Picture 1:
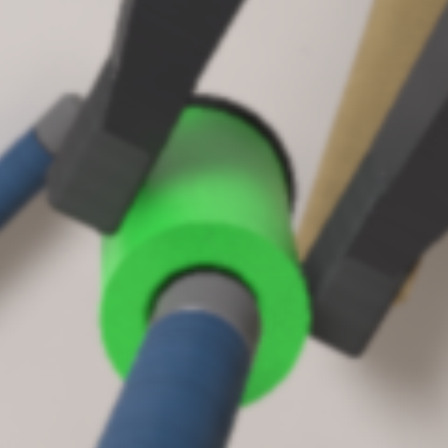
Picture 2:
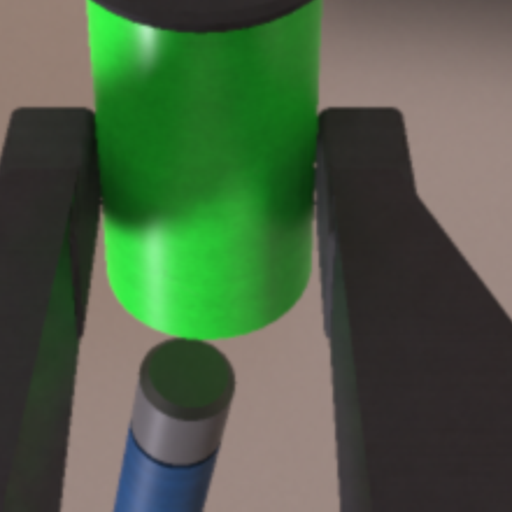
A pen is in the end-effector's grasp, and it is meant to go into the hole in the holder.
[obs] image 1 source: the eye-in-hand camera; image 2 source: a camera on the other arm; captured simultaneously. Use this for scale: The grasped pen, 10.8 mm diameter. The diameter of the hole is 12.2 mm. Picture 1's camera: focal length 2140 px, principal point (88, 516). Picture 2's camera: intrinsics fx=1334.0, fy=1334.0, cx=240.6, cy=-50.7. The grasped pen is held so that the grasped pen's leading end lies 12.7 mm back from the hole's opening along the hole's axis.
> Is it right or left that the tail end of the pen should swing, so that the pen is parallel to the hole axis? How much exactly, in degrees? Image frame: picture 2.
Right, 9°
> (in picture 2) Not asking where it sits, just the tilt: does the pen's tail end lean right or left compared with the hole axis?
Left
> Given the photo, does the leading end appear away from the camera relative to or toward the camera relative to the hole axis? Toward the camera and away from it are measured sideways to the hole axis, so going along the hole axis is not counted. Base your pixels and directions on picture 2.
Toward
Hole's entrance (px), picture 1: (204, 320)
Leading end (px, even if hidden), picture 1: (209, 321)
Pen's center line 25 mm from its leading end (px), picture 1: (170, 427)
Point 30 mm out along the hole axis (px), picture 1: (214, 445)
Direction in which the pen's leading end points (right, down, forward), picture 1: [0.19, -0.45, 0.87]
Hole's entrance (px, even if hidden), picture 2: (209, 259)
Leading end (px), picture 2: (188, 372)
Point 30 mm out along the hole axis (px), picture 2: (212, 438)
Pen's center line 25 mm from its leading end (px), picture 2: (161, 495)
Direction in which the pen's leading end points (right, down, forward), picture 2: [0.16, -0.79, -0.60]
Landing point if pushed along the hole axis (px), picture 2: (186, 291)
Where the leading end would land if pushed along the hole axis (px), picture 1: (205, 274)
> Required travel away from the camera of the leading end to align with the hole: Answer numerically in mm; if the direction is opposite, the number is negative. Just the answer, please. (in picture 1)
5.1
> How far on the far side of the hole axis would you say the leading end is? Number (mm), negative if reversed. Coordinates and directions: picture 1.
-5.1
